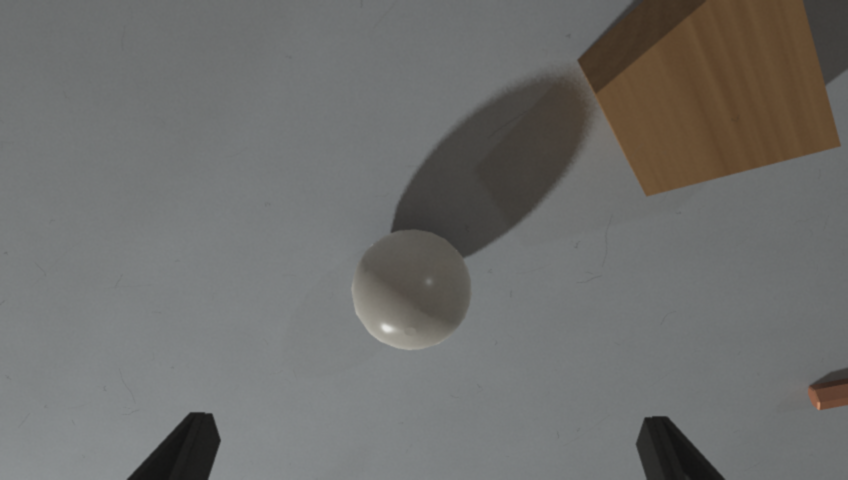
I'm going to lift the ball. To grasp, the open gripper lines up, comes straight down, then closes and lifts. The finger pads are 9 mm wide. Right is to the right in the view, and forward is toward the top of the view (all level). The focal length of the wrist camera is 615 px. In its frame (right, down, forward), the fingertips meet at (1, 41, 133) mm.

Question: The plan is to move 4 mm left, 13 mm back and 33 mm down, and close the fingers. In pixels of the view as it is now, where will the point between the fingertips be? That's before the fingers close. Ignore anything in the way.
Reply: (415, 355)

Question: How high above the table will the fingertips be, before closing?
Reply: 29 mm

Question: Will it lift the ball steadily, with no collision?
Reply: No.
